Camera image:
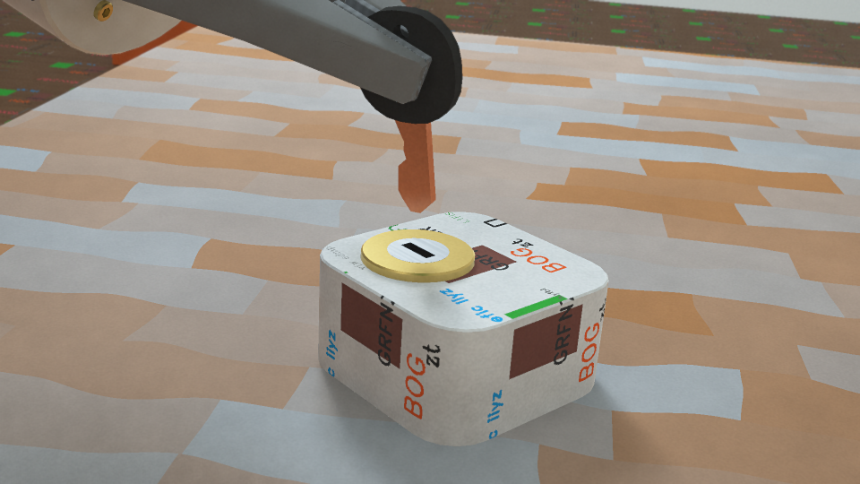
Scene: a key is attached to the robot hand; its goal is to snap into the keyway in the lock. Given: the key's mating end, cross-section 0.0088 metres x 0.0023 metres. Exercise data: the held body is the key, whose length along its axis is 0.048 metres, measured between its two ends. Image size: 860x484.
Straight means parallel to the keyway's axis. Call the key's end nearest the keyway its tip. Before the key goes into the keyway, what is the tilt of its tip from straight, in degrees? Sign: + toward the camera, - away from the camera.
-5.7°
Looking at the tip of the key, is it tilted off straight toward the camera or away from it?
Away
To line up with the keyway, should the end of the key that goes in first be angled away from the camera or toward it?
toward
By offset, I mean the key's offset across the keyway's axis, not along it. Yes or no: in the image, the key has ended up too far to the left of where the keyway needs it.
Yes
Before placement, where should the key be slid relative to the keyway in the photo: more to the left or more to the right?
It should be slid more to the right.
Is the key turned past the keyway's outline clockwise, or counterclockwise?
counterclockwise
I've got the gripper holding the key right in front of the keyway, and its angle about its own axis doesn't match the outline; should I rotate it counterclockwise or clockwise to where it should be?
Rotate it 20.6° clockwise.
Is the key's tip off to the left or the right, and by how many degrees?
The right, 6.8°
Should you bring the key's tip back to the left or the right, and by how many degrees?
The left, 6.8°
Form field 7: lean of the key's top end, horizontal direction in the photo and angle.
Left, 6.8°
